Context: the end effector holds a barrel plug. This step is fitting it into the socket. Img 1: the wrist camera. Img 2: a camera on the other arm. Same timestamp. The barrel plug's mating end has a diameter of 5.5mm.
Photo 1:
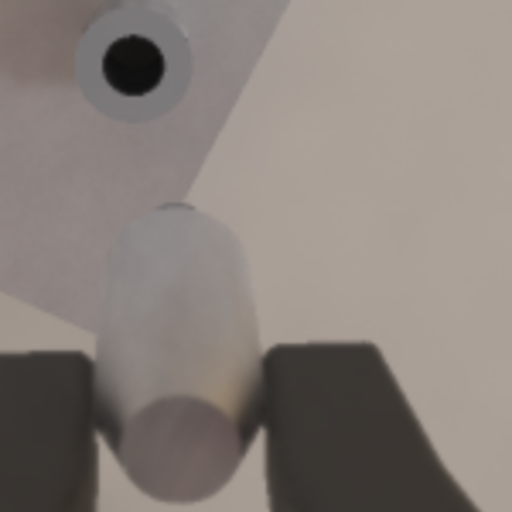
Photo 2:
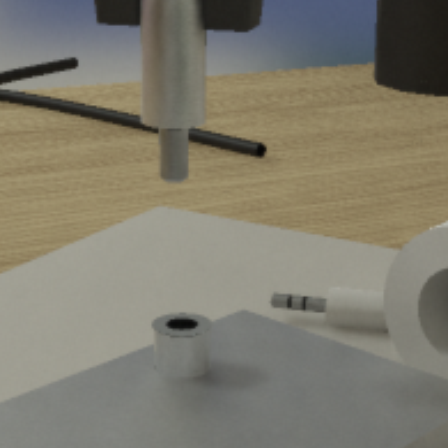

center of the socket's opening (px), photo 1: [133, 65]
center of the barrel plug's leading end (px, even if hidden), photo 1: [175, 229]
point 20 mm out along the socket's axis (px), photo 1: [130, 126]
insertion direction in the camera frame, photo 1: [-0.01, -0.34, 0.94]
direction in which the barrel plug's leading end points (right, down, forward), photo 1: [-0.01, -0.34, 0.94]
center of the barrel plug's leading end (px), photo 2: [174, 180]
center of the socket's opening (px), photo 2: [182, 324]
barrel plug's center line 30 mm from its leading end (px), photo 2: [173, 16]
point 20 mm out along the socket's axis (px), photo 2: [181, 222]
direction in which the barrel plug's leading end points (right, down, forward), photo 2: [-0.02, 0.94, 0.35]
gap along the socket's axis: 25.7 mm
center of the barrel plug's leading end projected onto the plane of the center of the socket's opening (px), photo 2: [174, 308]
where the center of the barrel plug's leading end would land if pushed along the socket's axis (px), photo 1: [174, 137]

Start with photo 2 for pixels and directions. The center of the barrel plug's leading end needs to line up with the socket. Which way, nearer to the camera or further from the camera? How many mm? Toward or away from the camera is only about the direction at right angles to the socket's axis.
nearer, 8.1 mm

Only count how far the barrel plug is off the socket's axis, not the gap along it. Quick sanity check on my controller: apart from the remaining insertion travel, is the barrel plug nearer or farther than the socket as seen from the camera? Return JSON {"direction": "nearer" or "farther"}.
{"direction": "farther"}

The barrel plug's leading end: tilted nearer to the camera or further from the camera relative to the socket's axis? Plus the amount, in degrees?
0°
